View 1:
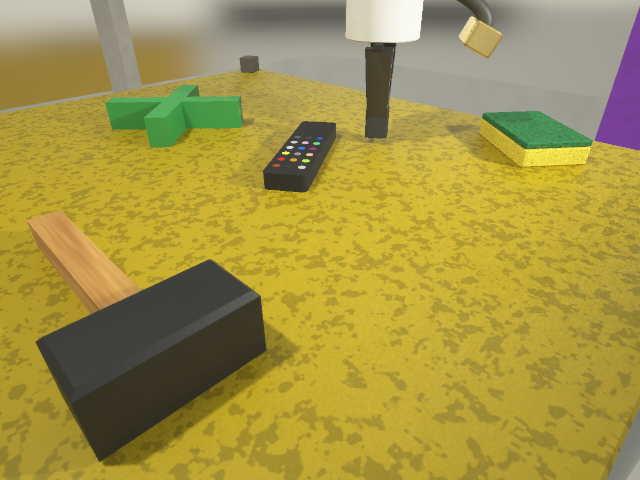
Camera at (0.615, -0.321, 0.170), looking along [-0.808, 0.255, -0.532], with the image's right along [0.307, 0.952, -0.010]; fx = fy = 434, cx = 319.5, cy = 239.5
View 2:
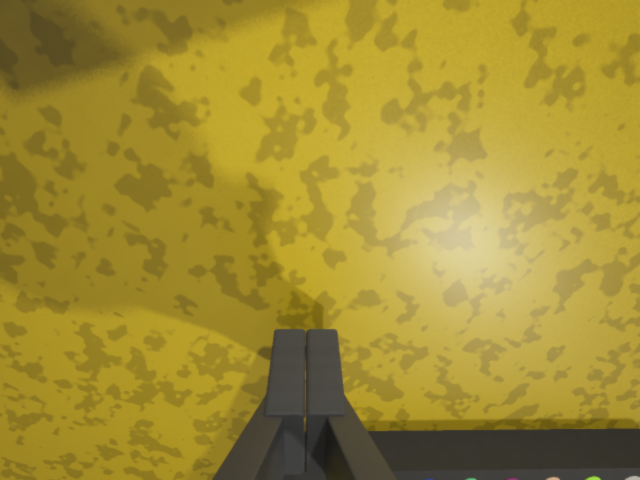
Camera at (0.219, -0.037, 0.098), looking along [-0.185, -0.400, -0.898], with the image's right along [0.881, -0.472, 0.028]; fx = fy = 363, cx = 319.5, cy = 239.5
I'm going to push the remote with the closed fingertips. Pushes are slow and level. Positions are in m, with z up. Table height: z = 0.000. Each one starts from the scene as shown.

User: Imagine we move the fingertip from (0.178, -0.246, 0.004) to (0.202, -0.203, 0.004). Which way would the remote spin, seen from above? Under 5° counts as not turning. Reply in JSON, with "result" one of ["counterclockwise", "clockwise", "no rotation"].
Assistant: {"result": "no rotation"}

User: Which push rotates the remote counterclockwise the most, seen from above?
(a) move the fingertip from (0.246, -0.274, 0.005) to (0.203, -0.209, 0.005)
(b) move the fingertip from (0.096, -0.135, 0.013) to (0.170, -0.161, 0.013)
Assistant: (a)

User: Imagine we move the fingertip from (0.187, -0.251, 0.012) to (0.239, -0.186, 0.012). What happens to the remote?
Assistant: It slides, and turns counterclockwise by about 45° (seen from above).

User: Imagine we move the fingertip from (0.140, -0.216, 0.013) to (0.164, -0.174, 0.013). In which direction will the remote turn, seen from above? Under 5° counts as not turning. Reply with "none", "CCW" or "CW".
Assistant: CW

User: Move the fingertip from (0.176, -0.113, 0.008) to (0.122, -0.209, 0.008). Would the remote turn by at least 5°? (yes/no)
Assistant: yes

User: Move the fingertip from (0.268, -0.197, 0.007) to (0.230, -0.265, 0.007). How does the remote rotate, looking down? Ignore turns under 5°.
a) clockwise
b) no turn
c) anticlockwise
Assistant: a

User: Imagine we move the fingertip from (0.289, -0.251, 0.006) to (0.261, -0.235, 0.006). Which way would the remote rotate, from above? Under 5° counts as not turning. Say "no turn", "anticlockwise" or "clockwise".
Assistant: no turn

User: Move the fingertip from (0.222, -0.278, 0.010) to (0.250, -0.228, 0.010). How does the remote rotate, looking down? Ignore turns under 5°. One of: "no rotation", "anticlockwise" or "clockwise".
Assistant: anticlockwise

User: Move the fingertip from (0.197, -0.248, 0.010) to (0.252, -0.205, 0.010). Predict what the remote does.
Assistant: It slides, and turns counterclockwise by about 35° (seen from above).
